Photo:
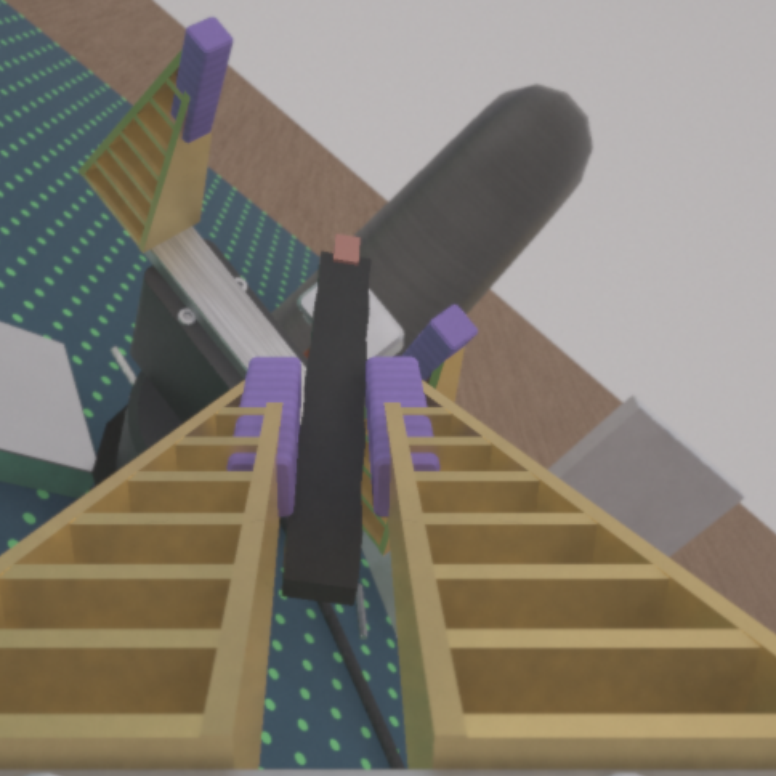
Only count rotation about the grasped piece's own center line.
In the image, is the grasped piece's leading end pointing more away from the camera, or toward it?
Away
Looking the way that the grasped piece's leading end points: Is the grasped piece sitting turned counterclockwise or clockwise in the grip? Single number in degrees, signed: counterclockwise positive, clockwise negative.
-8
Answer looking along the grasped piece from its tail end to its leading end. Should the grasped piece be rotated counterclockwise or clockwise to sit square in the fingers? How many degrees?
Counterclockwise, 8°
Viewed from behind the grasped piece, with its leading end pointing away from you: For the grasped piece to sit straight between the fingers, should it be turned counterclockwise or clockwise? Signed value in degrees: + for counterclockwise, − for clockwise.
8
